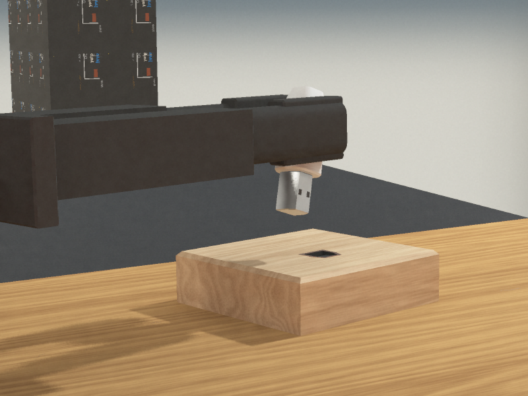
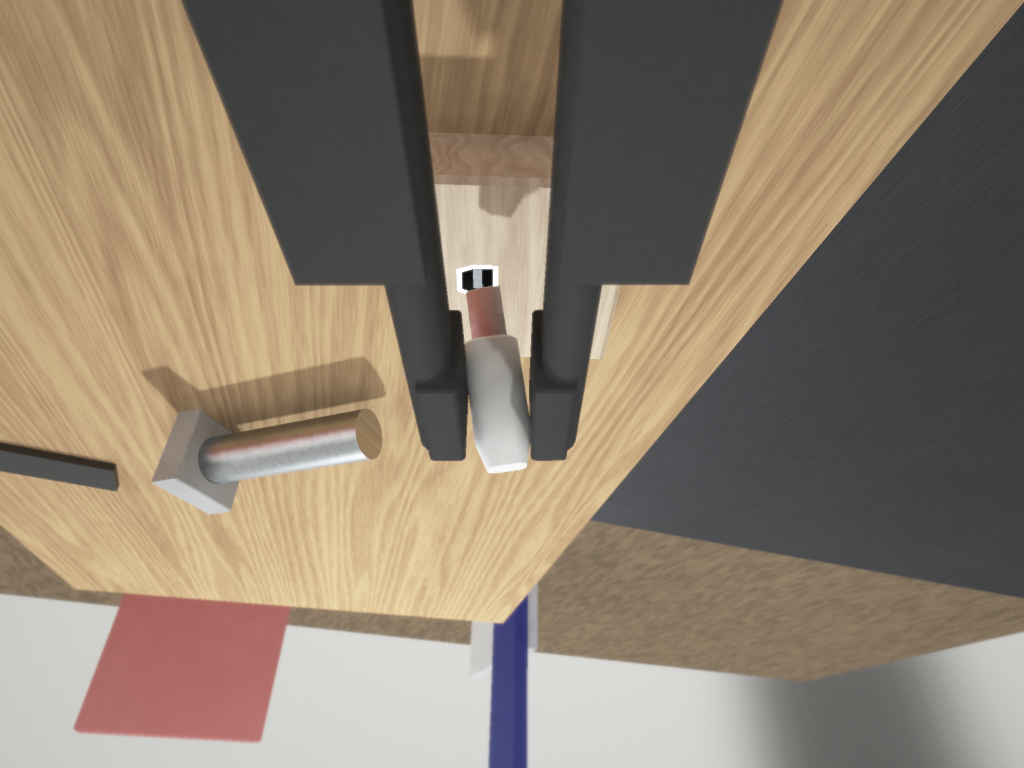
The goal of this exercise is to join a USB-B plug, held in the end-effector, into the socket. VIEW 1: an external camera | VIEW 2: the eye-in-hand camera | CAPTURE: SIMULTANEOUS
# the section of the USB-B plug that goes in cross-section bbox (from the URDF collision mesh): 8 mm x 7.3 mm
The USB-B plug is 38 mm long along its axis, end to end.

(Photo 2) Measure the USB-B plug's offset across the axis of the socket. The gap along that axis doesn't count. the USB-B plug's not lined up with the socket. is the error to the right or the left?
to the right
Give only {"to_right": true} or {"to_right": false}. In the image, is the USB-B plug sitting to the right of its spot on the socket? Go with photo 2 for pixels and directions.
{"to_right": true}
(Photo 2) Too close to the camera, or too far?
Too close.
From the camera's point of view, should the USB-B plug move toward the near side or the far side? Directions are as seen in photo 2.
Toward the far side.
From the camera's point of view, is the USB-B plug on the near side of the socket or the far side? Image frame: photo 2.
The near side.
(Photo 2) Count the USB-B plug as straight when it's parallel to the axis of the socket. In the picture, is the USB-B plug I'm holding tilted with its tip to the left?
Yes
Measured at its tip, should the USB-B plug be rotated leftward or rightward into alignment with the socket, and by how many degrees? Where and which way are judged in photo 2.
Rightward, 11°
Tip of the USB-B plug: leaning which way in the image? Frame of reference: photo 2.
Left
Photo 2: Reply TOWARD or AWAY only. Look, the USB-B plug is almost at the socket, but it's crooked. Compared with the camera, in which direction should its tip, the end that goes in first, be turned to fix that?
AWAY
